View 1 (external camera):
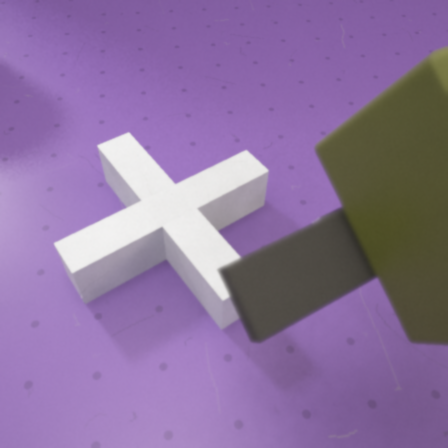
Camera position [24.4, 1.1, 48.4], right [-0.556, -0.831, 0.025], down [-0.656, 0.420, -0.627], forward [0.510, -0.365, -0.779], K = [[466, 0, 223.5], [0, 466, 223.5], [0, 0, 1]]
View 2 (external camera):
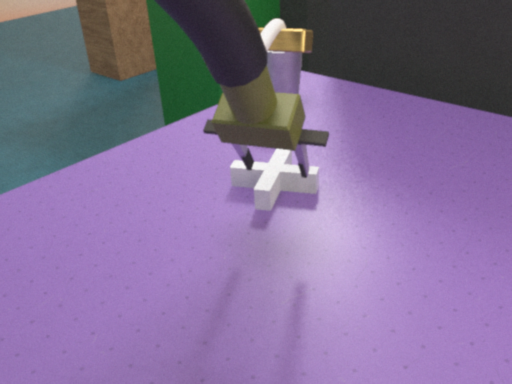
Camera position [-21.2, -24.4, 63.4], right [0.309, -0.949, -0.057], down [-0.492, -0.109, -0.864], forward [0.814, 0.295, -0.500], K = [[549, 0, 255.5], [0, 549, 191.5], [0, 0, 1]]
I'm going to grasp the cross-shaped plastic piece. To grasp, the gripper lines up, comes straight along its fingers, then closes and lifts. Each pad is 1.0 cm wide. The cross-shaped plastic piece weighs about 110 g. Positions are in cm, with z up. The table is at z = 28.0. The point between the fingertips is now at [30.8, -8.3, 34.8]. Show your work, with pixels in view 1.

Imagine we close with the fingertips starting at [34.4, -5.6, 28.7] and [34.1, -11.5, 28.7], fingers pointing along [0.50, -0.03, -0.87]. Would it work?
Open fingertips: [214, 283] and [310, 236]
Their height above the table: 0.7 cm
Way in: a finger hits the cross-shaped plastic piece at [234, 291].
Answer: No.
